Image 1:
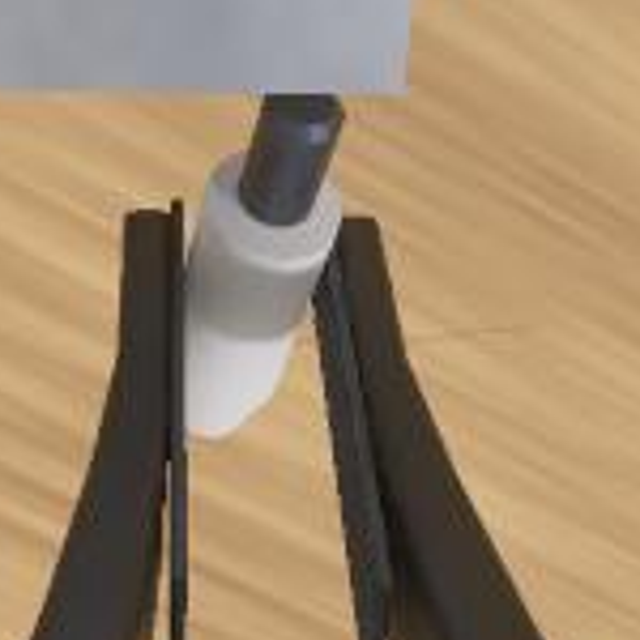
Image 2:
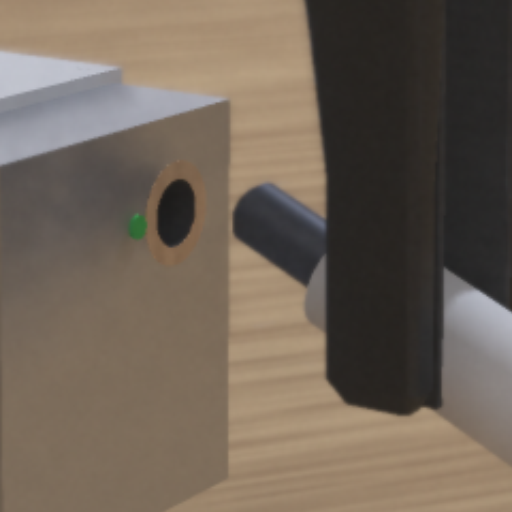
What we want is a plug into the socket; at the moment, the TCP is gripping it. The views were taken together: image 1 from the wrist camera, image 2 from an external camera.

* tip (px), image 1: (306, 102)
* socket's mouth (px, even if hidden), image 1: (254, 31)
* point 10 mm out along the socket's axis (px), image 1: (247, 165)
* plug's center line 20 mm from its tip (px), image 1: (249, 273)
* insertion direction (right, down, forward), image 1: [0.00, -0.88, -0.47]
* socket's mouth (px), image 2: (175, 213)
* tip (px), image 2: (248, 206)
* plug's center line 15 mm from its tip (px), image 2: (382, 299)
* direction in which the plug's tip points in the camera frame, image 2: [-0.71, -0.44, 0.55]
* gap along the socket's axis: 4.8 mm
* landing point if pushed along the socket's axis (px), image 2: (200, 198)
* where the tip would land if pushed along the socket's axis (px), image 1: (311, 35)
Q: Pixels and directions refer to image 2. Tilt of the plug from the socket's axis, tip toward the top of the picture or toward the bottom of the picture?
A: up
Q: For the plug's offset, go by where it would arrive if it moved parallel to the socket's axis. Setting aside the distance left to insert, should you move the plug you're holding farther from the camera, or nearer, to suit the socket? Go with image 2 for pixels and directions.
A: Nearer
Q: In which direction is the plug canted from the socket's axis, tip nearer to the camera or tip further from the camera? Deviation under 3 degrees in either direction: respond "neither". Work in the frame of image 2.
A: neither
